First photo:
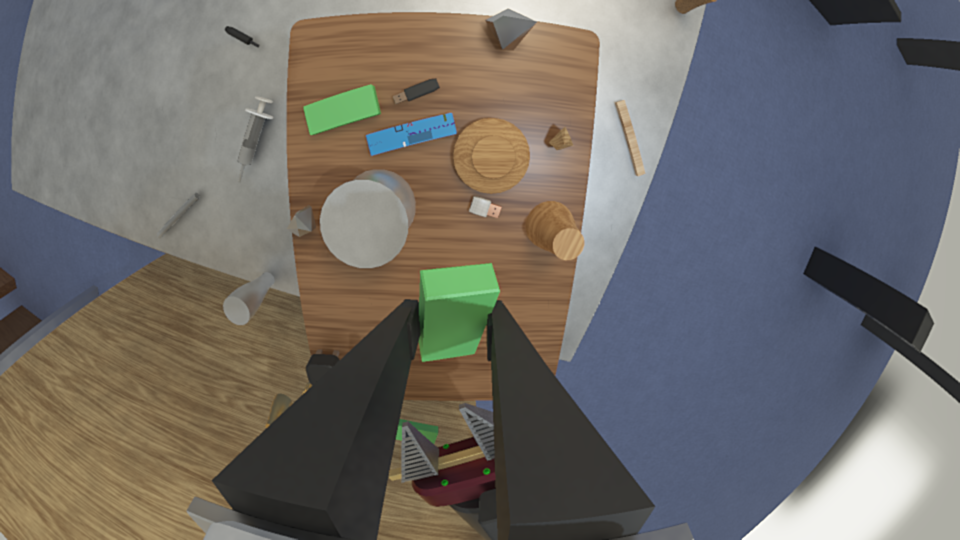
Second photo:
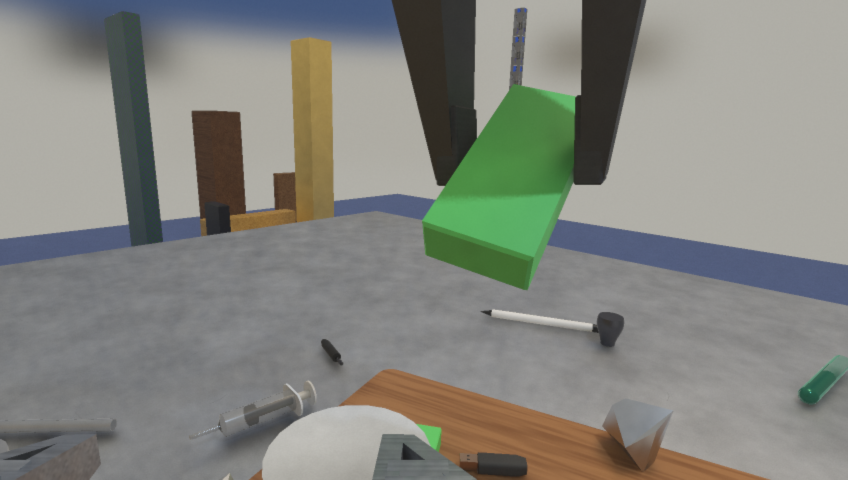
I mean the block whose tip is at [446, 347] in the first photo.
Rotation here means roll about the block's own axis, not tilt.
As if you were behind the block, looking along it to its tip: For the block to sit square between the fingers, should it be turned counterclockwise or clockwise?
Clockwise

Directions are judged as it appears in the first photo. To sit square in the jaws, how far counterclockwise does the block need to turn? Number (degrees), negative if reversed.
-13

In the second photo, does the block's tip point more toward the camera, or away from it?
Toward
